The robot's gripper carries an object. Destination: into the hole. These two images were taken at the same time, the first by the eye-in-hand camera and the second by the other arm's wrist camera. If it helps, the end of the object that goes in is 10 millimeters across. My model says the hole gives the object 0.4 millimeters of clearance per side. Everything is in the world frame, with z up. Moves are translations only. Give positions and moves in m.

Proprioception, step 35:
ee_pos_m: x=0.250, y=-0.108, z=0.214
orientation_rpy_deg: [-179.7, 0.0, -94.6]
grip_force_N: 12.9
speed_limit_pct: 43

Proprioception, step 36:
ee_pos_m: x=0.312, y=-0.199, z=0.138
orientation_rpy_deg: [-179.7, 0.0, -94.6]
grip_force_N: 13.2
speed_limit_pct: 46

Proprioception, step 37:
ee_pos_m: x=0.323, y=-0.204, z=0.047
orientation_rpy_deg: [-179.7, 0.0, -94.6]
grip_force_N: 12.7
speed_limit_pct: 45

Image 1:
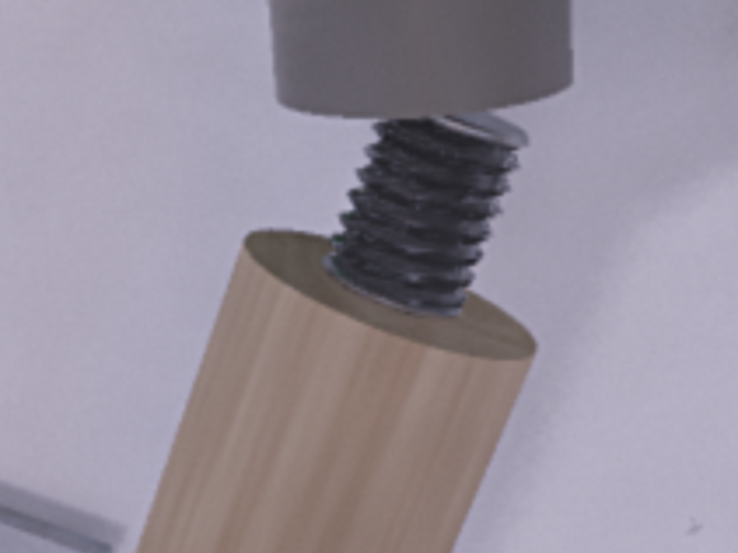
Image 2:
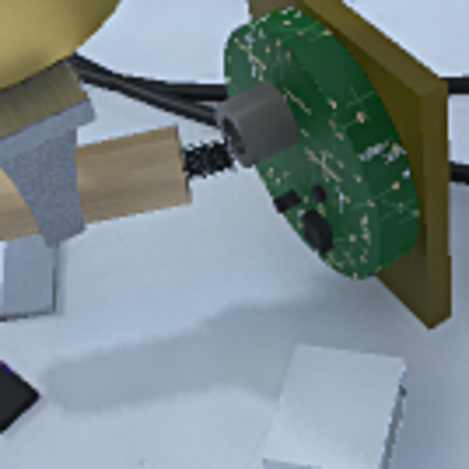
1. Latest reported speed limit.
45%

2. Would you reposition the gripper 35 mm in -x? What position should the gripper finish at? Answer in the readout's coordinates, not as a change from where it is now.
x=0.288, y=-0.204, z=0.047

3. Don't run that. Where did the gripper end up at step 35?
x=0.250, y=-0.108, z=0.214
